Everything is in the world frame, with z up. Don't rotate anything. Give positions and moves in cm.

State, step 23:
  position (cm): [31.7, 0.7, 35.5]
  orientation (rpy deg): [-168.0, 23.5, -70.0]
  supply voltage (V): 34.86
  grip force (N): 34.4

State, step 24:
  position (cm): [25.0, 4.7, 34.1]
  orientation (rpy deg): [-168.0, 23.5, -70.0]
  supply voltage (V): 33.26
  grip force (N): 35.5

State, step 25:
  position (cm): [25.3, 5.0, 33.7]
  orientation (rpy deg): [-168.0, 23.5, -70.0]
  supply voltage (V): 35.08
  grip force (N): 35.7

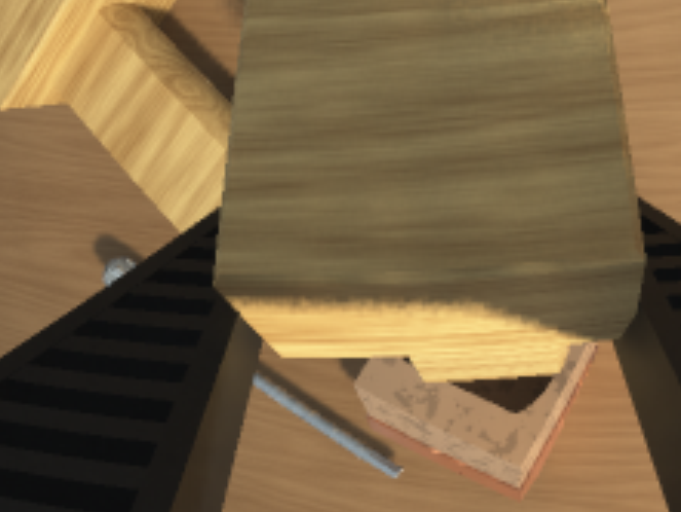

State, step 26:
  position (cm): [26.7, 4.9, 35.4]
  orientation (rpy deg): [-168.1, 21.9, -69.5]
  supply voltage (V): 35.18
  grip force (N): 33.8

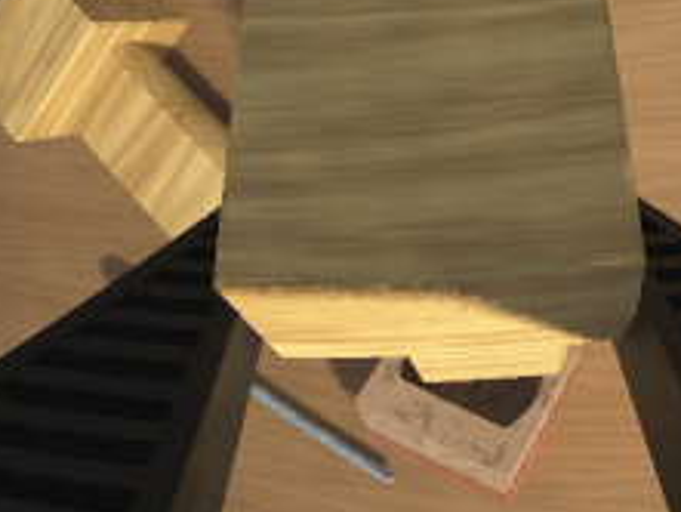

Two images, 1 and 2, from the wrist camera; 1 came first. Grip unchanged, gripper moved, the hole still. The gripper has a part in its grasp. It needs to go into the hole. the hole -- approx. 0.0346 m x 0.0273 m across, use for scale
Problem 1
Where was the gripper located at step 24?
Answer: [25.0, 4.7, 34.1]
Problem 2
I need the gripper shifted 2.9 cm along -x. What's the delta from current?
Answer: [-2.9, 0.0, 0.0]
